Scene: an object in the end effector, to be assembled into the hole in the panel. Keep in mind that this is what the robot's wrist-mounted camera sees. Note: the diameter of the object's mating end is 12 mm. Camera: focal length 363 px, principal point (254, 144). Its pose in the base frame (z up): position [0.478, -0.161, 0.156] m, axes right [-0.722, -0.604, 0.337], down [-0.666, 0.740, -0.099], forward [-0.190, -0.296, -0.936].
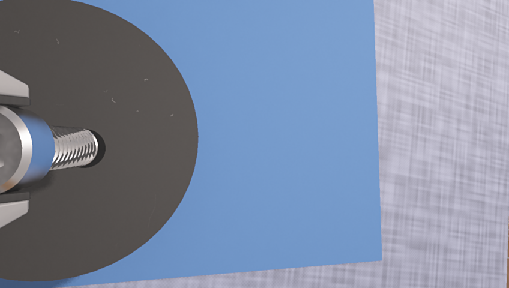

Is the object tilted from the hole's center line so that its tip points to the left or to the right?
Right
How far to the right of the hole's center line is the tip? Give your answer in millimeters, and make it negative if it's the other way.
-0.1
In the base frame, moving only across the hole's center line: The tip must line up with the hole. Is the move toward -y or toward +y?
-y
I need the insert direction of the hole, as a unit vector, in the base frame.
[0.00, 0.00, -1.00]
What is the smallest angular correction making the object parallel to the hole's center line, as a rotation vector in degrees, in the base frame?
[18, -12, 0]
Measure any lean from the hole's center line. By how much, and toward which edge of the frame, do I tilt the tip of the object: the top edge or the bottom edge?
6° toward the bottom edge
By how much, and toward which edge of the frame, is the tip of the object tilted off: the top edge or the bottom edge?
6° toward the top edge
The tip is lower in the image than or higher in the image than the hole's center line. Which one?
Lower
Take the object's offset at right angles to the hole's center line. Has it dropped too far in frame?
Yes
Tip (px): (79, 147)
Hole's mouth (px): (84, 148)
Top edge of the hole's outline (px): (85, 128)
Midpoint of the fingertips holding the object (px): (18, 148)
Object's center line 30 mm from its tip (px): (12, 148)
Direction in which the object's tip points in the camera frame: [0.02, 0.00, 1.00]
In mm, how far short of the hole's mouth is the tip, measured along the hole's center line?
Unclear when looking along the axis: roughly 8 to 22 mm. A look from the side would help.
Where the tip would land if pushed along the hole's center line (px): (84, 150)
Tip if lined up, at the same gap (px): (80, 144)
